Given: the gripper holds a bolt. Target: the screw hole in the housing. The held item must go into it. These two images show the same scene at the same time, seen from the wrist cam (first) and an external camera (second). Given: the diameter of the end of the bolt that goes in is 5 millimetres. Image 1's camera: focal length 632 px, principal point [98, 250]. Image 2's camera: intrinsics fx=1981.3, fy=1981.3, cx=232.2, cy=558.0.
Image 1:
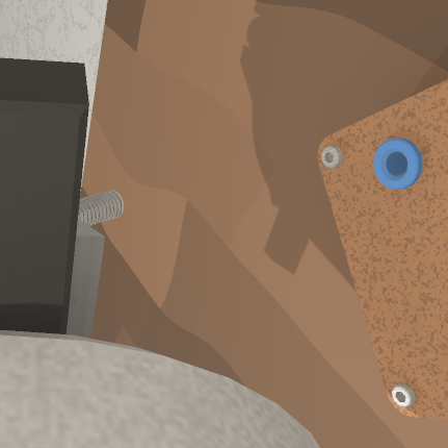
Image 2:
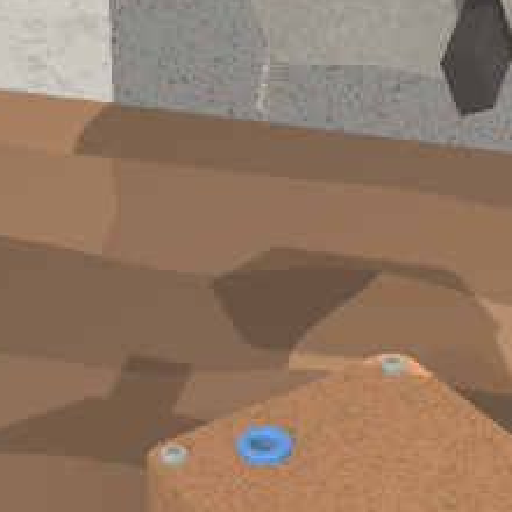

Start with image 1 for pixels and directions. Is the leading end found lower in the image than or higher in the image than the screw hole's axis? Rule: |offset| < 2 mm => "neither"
Higher
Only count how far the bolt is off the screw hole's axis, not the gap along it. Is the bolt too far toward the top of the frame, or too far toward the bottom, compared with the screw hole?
Too far toward the top
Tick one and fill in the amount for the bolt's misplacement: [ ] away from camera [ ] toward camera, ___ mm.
Toward camera, 1.1 mm
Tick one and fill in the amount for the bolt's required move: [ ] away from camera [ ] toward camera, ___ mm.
Away from camera, 1.1 mm
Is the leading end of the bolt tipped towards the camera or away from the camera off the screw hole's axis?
Away
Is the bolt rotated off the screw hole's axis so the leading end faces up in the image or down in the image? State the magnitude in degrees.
4.4 deg up
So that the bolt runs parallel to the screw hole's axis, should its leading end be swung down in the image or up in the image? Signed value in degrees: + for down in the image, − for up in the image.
4.4
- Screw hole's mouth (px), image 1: [394, 164]
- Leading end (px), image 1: [115, 203]
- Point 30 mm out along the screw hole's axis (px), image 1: [296, 184]
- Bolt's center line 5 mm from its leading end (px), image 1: [93, 209]
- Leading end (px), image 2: [268, 108]
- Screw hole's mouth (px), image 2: [264, 440]
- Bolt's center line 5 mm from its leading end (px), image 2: [273, 83]
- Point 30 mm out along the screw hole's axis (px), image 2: [266, 317]
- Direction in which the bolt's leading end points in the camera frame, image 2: [-0.17, 0.74, 0.65]
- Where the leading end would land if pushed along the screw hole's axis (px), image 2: [262, 431]
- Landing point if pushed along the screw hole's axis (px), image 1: [395, 150]
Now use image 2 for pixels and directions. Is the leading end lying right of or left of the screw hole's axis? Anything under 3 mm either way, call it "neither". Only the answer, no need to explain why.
neither
